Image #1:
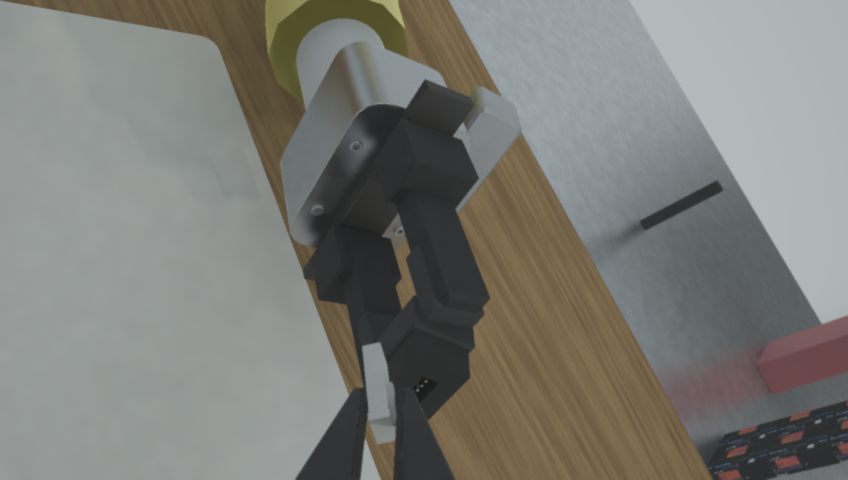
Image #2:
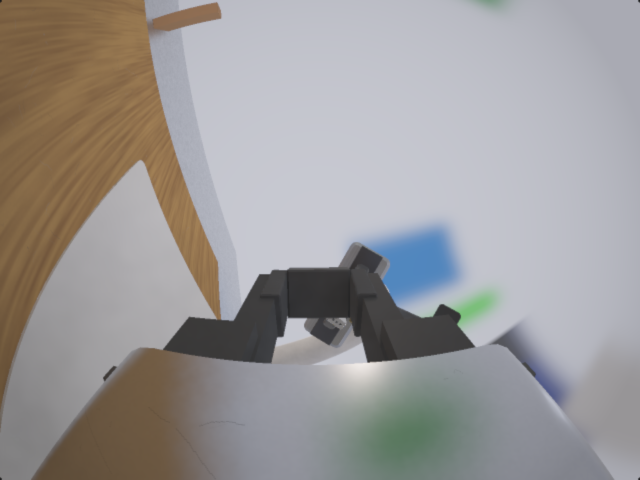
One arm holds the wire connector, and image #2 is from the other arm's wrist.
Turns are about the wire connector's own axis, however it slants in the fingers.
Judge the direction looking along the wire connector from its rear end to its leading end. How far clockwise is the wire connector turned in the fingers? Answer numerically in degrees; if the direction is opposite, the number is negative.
-8
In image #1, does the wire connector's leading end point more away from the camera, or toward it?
away
